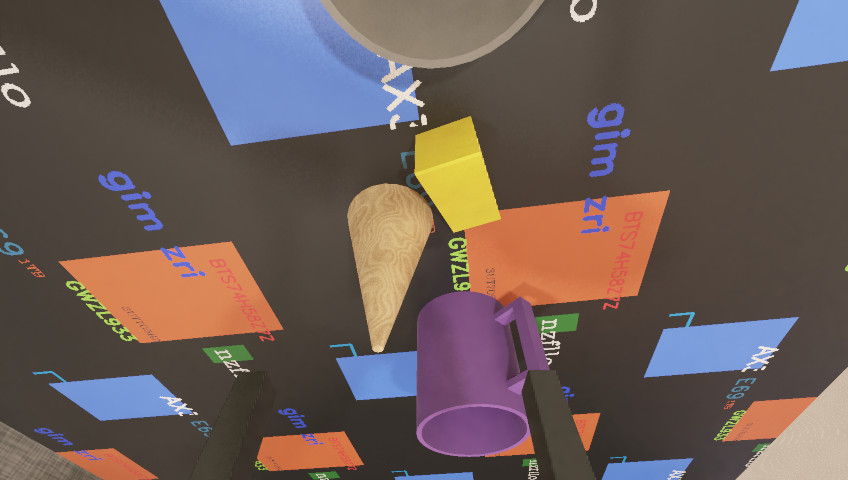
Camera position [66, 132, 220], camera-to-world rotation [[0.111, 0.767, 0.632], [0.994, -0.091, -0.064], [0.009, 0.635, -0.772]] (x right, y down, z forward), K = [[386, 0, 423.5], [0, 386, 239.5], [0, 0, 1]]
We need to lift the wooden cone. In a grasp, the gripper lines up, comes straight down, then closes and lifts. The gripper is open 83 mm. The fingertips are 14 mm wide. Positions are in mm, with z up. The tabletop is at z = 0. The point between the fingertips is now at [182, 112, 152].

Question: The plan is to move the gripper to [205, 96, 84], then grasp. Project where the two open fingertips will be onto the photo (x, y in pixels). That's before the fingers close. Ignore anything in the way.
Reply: [298, 285] and [462, 284]

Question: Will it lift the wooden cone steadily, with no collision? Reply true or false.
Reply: false
